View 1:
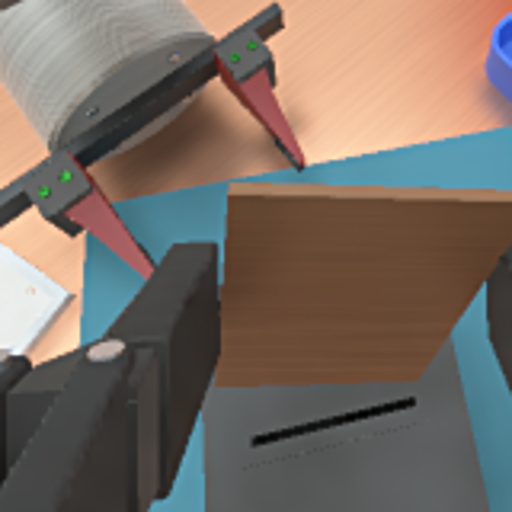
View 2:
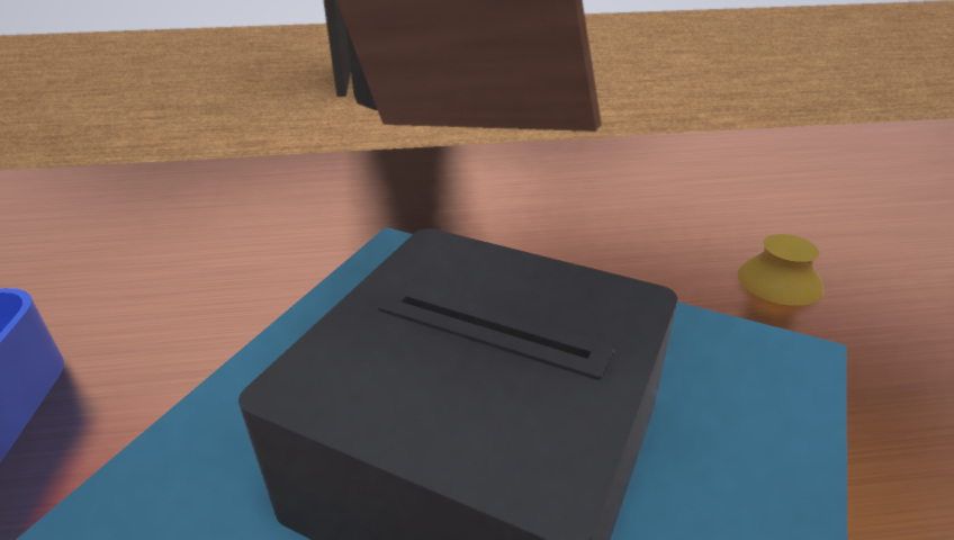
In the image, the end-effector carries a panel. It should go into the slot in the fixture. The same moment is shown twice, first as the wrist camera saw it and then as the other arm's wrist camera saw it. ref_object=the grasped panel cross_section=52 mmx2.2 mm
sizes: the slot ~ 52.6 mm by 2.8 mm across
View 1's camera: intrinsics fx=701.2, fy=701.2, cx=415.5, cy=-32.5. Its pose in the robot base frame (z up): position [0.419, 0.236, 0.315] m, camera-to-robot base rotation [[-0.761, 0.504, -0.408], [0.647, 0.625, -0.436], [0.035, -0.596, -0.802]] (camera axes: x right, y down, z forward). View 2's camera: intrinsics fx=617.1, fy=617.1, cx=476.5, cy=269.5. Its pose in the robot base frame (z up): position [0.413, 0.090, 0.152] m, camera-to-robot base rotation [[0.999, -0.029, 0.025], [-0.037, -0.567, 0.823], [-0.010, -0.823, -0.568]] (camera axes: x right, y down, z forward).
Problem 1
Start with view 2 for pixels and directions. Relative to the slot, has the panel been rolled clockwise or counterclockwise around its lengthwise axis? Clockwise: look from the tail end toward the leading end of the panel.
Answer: clockwise
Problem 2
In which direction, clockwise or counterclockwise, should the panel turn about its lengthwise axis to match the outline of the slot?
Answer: counterclockwise
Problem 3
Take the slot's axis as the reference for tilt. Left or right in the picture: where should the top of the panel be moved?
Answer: Right
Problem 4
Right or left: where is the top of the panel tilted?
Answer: left
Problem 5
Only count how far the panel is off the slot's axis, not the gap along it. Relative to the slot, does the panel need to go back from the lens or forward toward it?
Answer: Back from the lens, 5.0 mm.
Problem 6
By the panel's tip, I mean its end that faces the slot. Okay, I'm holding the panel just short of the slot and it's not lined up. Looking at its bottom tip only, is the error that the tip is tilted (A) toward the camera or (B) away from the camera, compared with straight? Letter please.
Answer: B
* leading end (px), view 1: (319, 379)
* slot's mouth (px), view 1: (334, 421)
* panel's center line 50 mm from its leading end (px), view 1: (347, 304)
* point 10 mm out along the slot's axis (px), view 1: (332, 418)
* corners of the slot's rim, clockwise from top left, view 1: (250, 437), (414, 396), (416, 406), (251, 447)
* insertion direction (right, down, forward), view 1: [-0.04, 0.60, 0.80]
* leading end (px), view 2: (479, 125)
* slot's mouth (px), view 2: (490, 325)
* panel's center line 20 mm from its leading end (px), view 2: (451, 24)
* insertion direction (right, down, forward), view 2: [0.01, 0.82, 0.57]
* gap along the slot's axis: 55.7 mm
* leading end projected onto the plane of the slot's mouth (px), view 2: (481, 338)
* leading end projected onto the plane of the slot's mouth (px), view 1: (332, 401)
